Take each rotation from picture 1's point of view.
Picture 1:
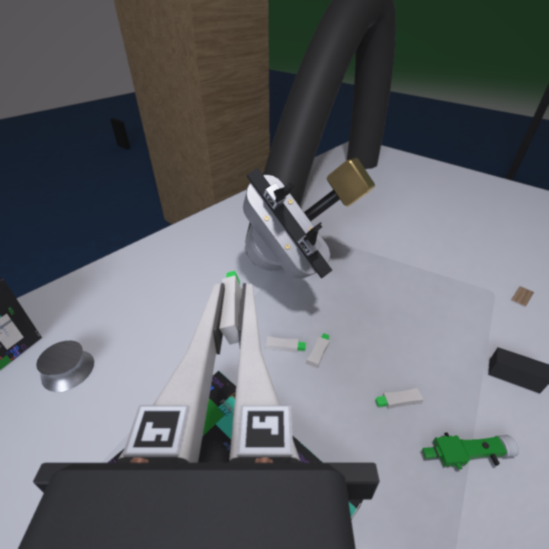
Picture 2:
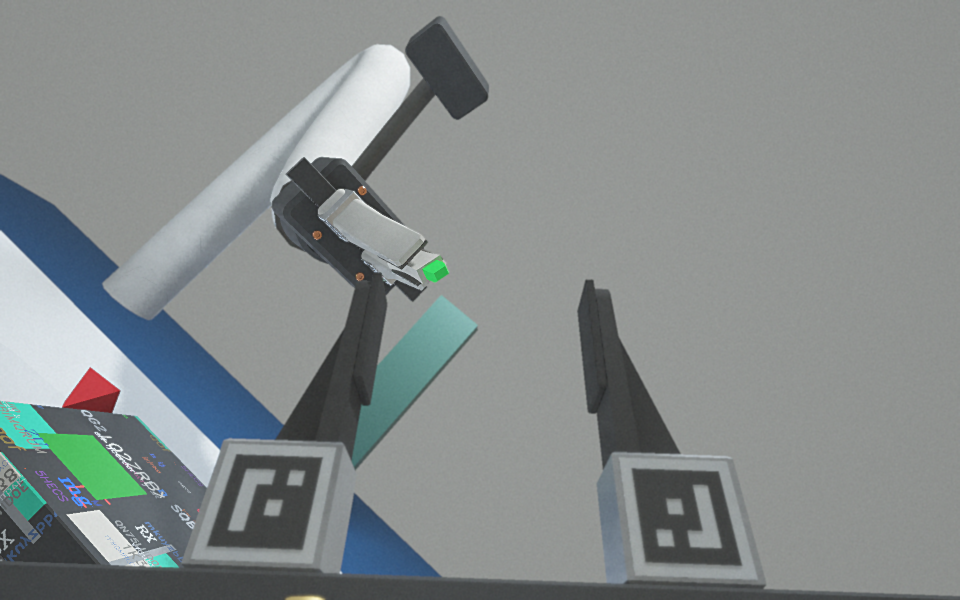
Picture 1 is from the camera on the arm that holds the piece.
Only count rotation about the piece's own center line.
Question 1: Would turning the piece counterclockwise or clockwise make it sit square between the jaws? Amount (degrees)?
16° clockwise

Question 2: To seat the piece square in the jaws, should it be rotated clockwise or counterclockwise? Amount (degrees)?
16° clockwise

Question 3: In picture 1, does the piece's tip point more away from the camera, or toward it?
Away
